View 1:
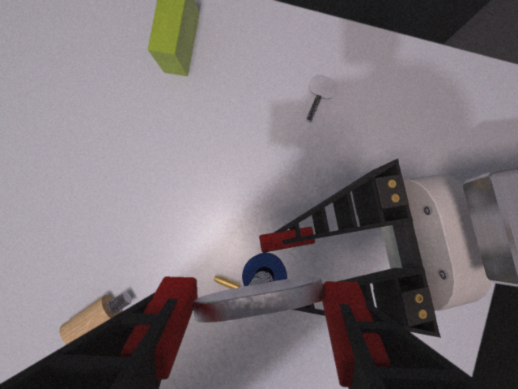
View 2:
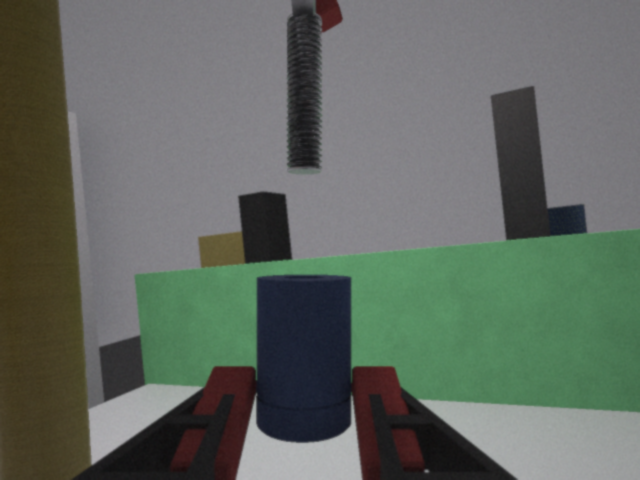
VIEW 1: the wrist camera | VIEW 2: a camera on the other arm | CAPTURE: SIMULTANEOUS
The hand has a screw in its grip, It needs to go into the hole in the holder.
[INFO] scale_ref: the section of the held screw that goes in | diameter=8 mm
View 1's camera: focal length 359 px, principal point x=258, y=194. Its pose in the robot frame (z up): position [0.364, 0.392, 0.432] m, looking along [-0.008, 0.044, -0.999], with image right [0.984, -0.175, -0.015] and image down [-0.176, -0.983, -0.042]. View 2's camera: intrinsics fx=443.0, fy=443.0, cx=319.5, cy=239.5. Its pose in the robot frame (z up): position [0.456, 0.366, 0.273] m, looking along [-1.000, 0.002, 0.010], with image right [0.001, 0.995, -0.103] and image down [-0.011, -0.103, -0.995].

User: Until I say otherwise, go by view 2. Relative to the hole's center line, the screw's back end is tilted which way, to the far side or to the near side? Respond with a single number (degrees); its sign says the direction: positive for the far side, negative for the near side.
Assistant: 0.0

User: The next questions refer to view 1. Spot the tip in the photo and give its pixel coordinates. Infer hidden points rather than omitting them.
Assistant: x=263, y=281

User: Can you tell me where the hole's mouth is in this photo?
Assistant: x=264, y=276

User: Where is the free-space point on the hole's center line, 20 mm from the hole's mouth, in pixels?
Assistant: x=263, y=280

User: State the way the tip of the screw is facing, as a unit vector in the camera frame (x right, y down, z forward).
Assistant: [0.04, 0.14, 0.99]

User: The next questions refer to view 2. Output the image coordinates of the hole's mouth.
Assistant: x=304, y=277

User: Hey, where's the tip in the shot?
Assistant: x=304, y=172

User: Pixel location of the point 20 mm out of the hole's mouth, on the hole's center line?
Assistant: x=304, y=186

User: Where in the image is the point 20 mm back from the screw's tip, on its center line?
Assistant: x=304, y=81

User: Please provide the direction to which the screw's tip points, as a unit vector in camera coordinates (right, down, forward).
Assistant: [0.00, 1.00, -0.02]

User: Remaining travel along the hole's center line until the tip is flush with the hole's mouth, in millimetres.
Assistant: 23 mm

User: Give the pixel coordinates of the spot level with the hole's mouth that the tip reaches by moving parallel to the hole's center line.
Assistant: x=304, y=277

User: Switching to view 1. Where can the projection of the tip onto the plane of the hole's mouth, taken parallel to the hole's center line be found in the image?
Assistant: x=264, y=276
